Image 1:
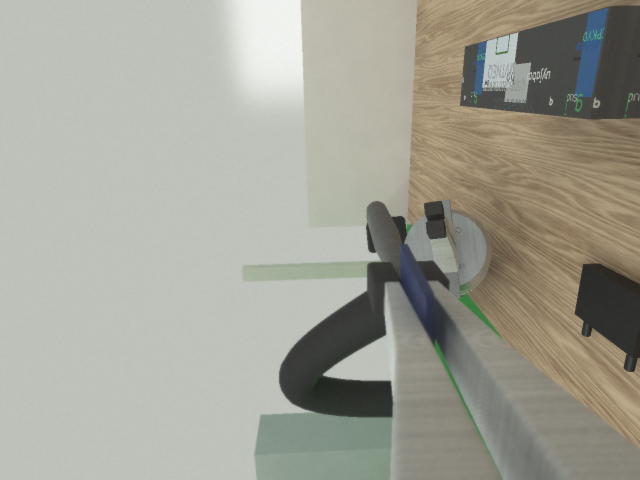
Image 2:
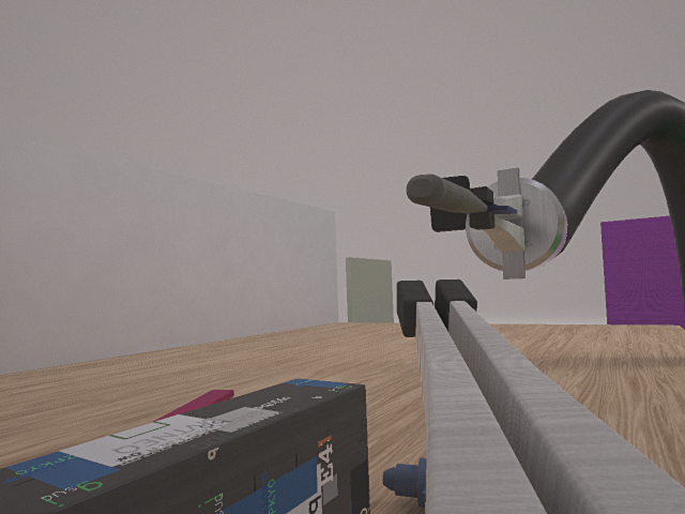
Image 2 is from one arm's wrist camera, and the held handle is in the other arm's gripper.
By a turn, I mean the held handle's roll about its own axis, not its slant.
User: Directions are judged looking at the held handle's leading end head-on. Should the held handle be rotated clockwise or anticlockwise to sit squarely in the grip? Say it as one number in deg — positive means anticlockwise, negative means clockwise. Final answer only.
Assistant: 4
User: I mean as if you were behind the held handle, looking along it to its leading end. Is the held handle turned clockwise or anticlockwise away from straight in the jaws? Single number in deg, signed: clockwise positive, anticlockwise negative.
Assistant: -4
